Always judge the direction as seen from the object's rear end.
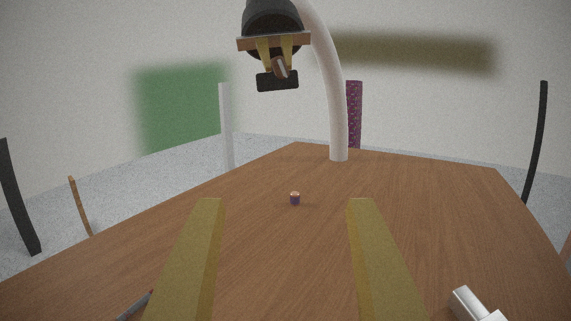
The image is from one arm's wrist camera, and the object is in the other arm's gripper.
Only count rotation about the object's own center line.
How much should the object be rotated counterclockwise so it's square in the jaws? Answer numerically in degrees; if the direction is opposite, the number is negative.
+16.4
